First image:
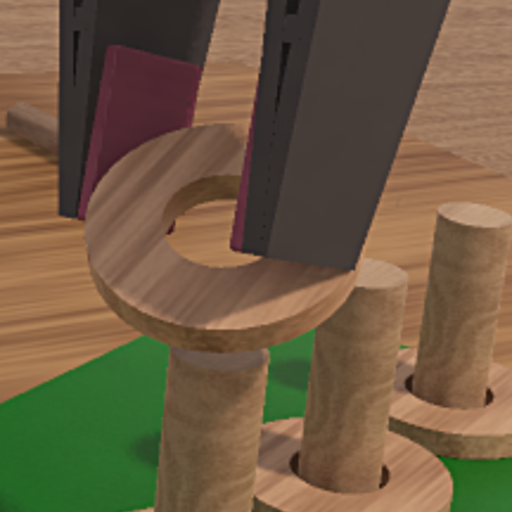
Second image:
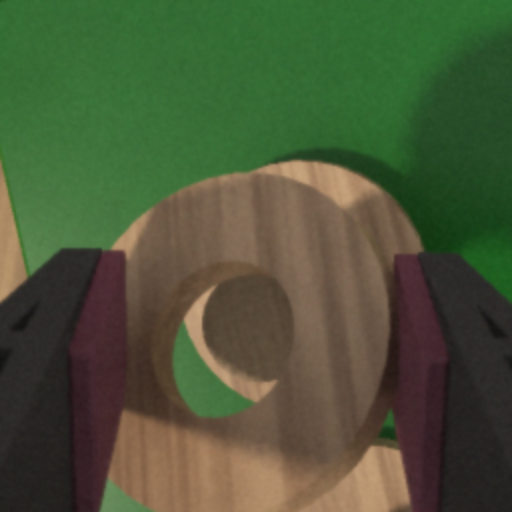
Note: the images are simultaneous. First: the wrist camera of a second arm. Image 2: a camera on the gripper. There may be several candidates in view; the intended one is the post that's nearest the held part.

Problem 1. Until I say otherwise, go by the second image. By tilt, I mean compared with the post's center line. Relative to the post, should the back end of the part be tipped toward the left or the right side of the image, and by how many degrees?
Toward the right side, 15 degrees
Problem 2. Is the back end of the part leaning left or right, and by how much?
Left, 15°
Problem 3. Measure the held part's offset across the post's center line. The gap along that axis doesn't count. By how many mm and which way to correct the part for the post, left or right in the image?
1.0 mm left
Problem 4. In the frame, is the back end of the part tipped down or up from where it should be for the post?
up
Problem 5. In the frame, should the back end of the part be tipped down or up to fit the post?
down
